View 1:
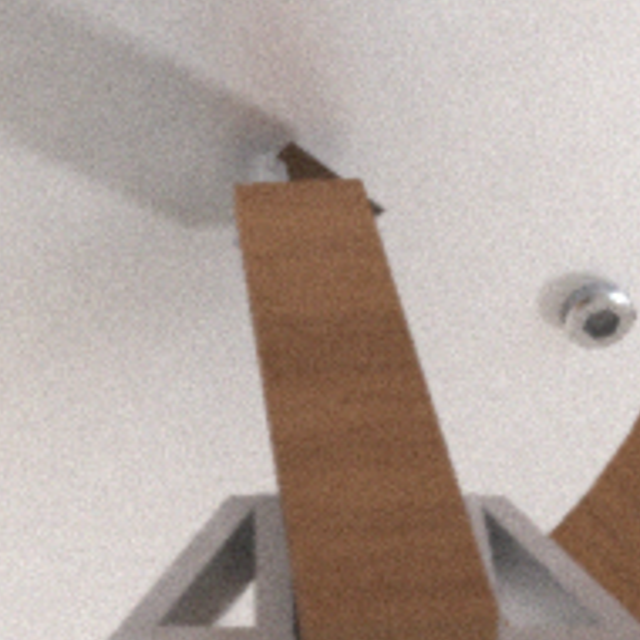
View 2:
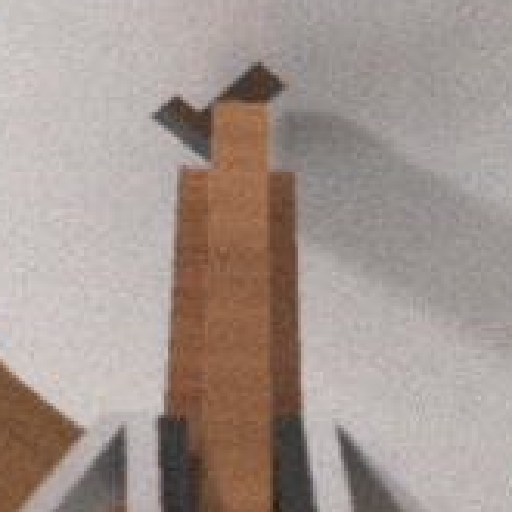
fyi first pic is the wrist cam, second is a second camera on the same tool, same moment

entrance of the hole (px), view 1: (294, 217)
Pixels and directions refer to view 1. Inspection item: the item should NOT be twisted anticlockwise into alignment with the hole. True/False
True
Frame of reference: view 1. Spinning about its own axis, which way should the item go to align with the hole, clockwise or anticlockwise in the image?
It should go clockwise.
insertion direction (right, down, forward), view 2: [0.07, -0.54, 0.84]
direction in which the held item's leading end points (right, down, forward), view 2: [0.07, -0.63, 0.78]
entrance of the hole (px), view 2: (235, 115)
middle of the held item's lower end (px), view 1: (297, 237)
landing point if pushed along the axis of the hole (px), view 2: (237, 123)
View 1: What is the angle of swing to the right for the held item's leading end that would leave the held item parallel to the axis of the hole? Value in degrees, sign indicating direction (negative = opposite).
1
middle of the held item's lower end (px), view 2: (237, 148)
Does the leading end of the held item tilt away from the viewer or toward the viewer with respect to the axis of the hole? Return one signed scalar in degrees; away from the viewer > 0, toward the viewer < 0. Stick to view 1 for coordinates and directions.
6
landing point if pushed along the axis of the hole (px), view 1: (292, 209)
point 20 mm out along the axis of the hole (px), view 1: (323, 377)
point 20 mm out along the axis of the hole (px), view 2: (235, 261)
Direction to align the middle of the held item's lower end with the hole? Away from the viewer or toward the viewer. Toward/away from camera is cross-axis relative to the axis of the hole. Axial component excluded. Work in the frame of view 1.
away
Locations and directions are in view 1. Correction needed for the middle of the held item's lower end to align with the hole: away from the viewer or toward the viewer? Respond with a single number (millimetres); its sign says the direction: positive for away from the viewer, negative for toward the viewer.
0.8
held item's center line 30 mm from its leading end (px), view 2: (234, 431)
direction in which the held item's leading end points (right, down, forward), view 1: [-0.07, -0.44, 0.89]
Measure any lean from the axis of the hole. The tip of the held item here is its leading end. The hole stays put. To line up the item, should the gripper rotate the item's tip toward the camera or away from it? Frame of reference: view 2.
Rotate the tip 6° away from the camera.
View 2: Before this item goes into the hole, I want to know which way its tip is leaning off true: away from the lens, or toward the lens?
Toward the lens
